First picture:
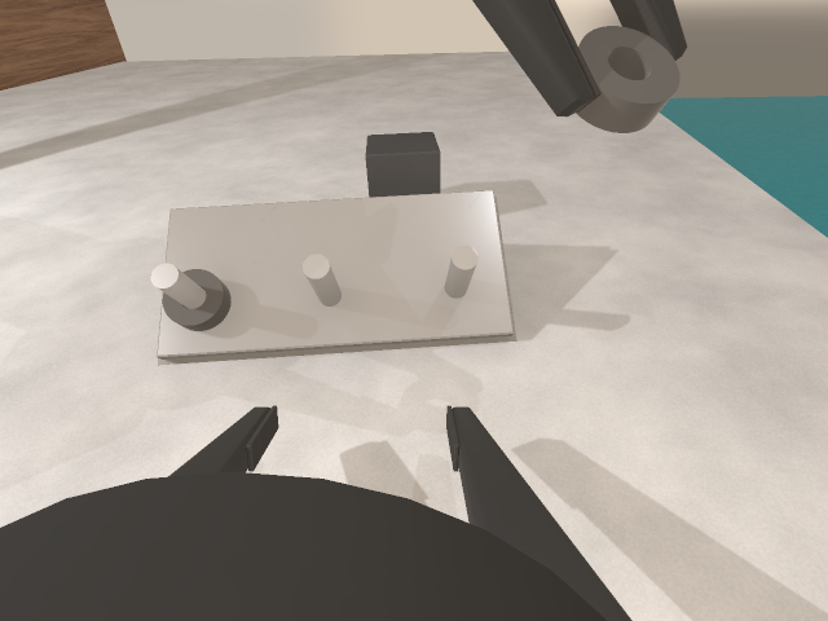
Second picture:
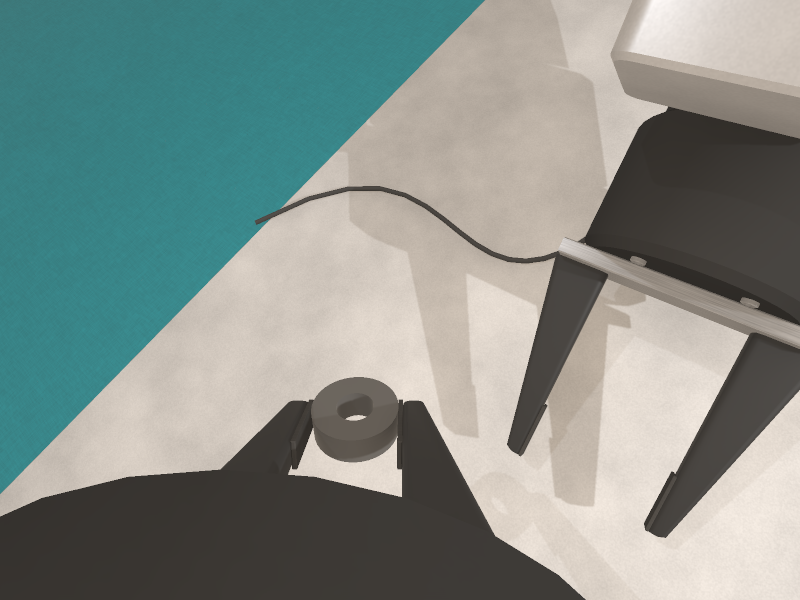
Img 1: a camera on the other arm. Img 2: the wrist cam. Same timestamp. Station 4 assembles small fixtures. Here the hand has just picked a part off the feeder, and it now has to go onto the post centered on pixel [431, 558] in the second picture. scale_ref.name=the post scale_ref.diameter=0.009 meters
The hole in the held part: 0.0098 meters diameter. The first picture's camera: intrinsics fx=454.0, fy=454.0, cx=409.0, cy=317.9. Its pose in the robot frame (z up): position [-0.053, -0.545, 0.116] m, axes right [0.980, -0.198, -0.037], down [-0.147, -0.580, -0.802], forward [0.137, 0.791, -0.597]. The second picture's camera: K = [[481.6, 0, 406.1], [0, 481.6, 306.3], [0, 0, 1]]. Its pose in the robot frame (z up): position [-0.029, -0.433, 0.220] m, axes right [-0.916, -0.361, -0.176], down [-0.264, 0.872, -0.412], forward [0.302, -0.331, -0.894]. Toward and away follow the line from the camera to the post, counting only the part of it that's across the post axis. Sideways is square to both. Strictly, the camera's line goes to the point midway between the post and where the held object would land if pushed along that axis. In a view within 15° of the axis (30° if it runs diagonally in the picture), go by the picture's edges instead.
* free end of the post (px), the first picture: (465, 257)
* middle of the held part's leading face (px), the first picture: (608, 95)
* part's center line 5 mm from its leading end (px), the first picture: (620, 76)
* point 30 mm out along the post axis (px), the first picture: (478, 211)
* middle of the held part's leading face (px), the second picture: (356, 428)
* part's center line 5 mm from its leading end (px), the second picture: (355, 415)
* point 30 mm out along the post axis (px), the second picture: (449, 504)
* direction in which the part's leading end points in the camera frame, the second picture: [0.00, 0.83, 0.55]
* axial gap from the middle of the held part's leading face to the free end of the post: 55.8 mm
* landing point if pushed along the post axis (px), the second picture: (341, 544)
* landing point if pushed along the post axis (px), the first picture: (539, 217)
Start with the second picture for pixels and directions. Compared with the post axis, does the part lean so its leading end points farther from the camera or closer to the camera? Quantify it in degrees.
2 degrees farther
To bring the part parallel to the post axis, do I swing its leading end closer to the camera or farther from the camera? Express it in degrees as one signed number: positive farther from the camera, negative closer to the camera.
-2
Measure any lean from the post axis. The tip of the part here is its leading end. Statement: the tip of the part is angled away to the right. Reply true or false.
true
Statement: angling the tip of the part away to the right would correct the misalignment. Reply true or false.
false
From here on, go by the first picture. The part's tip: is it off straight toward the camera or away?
Toward, by 7°.
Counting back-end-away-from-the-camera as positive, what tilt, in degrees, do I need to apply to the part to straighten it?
-7 degrees
